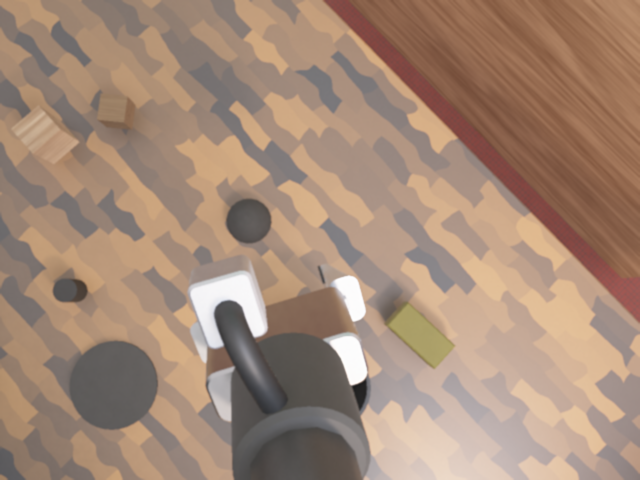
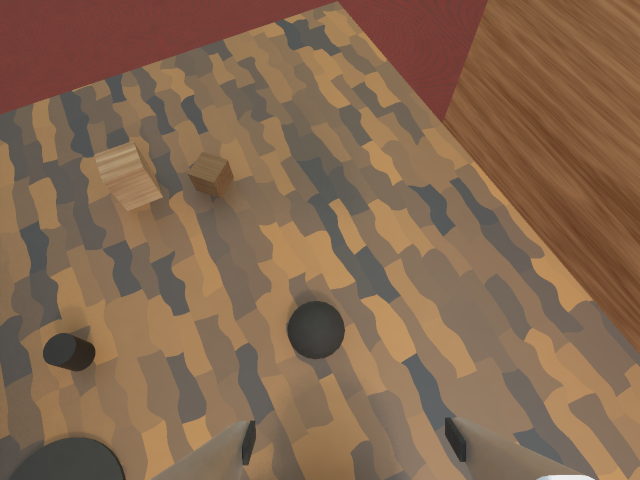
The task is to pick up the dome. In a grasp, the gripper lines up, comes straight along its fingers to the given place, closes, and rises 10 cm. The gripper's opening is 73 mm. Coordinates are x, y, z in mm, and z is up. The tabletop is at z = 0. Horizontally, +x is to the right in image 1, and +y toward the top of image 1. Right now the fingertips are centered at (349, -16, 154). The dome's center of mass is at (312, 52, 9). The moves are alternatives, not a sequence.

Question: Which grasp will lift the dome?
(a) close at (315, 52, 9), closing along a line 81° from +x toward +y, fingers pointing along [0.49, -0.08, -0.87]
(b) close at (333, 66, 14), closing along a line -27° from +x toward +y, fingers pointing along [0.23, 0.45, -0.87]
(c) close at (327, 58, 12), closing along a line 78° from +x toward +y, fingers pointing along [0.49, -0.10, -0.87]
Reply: (a)
